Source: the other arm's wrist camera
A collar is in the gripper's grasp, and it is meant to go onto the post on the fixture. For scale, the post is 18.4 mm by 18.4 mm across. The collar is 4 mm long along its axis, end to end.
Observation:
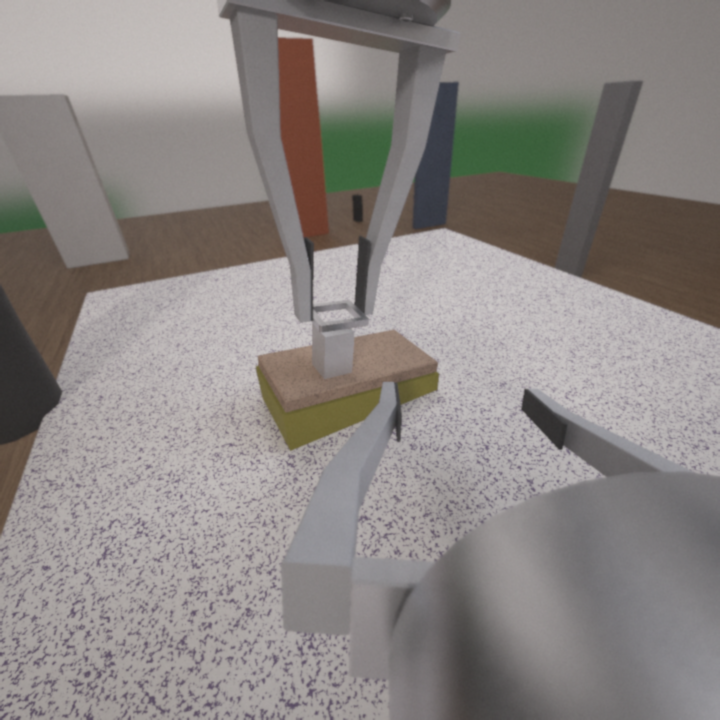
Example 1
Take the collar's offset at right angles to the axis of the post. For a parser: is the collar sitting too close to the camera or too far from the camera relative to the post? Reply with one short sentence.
It is too close to the camera.

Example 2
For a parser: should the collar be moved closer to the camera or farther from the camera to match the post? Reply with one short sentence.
It should be moved farther from the camera.

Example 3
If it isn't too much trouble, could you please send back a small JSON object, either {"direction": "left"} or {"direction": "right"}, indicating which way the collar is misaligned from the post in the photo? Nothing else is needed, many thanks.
{"direction": "right"}

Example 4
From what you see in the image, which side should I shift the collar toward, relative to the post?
The left

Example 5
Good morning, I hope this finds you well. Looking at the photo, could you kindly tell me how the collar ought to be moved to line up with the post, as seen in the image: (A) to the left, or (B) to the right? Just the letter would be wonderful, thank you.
A

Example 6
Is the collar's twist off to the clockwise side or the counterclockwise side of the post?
clockwise
